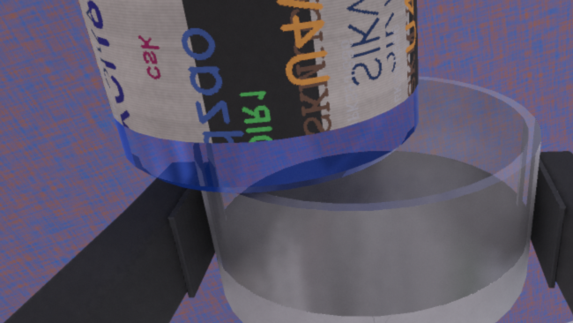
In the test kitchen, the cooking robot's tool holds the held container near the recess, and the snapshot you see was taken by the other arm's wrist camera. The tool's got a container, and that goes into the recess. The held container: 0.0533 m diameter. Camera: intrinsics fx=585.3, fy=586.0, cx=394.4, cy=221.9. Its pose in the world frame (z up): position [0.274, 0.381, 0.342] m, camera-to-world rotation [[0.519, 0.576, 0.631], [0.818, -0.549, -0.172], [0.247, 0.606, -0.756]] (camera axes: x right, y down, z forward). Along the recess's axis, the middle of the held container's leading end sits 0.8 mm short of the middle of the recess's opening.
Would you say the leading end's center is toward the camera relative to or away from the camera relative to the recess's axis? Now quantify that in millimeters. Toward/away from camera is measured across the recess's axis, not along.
Toward, 1 mm
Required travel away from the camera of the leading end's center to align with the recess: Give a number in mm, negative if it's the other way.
+1
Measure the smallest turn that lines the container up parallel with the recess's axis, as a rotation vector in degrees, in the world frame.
[0, 0, 0]
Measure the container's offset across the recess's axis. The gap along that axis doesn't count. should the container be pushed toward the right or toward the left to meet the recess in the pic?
toward the right
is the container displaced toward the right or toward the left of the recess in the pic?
toward the left
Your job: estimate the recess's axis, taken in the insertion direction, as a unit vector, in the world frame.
[0.83, -0.54, 0.13]
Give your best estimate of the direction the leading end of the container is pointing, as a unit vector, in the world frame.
[0.84, -0.53, 0.14]
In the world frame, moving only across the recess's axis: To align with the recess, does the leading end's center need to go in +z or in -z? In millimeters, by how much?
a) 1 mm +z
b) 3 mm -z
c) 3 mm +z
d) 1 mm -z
a
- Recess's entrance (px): (368, 126)
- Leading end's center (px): (277, 130)
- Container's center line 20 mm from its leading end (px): (260, 20)
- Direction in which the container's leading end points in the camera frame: [0.04, 0.86, 0.52]
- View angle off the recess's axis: 68°
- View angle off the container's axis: 69°
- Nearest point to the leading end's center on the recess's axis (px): (368, 122)
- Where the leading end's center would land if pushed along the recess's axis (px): (278, 134)
